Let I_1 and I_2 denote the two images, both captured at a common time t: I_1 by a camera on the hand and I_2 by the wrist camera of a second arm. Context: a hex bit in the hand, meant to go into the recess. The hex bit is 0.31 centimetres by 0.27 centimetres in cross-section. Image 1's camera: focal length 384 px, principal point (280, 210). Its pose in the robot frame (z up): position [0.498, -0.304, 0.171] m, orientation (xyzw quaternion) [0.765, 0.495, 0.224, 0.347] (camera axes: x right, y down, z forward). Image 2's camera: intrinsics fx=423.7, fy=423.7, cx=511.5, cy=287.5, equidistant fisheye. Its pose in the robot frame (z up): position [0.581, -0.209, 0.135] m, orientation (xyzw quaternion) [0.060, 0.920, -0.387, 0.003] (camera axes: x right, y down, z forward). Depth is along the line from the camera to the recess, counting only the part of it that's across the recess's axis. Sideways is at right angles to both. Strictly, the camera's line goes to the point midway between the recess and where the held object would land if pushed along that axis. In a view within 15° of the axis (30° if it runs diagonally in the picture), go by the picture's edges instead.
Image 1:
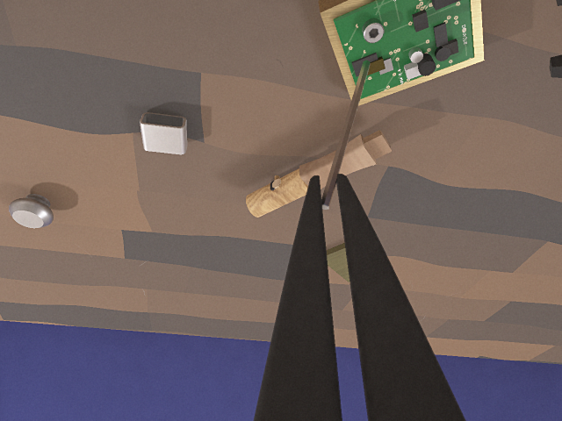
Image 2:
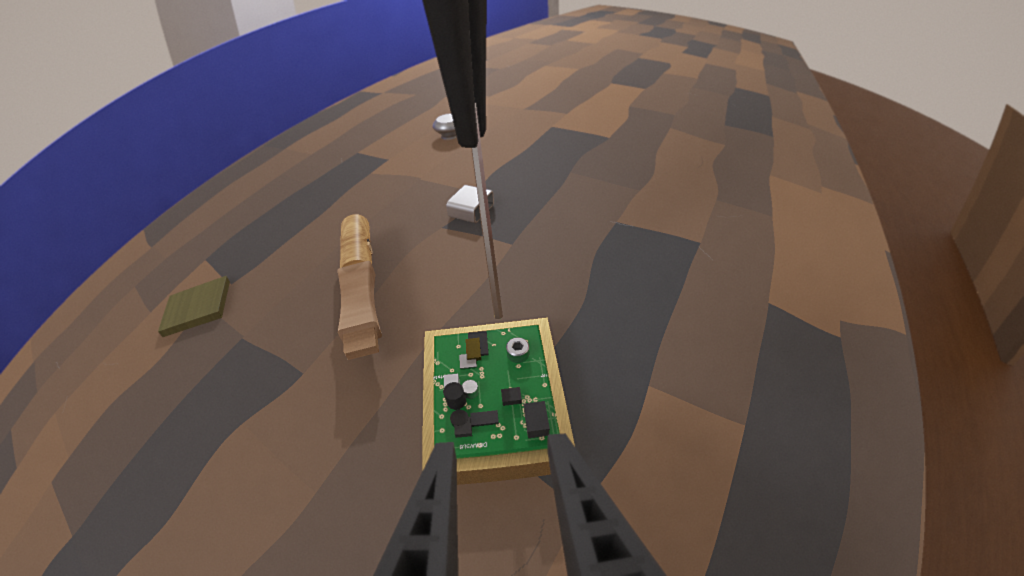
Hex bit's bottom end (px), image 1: (366, 63)
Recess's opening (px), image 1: (374, 33)
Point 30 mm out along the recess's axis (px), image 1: (387, 73)
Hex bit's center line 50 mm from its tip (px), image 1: (338, 158)
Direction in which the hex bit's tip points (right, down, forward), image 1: [0.29, -0.81, 0.50]
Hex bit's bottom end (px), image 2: (498, 317)
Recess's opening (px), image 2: (517, 345)
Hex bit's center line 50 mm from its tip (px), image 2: (478, 168)
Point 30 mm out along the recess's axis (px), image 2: (513, 282)
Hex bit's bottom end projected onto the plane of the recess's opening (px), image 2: (500, 334)
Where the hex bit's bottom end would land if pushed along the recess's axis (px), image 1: (363, 51)
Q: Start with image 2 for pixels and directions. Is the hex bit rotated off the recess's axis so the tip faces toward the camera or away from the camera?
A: Toward
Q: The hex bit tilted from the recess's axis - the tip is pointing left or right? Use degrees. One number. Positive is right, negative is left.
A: 2
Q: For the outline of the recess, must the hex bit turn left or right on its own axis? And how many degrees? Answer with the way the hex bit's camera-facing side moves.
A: Unclear from this view: probably between 13° right and 41° right. A closer look or another angle would help.
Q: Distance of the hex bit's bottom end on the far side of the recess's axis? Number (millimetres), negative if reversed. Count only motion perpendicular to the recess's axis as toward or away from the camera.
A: 5.5
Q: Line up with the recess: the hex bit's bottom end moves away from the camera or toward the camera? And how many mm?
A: Toward, 5.5 mm
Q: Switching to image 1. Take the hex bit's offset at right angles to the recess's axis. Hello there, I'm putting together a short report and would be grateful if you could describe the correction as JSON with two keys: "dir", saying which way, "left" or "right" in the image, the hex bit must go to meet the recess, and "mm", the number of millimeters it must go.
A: {"dir": "right", "mm": 5.9}
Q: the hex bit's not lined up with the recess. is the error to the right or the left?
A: to the left
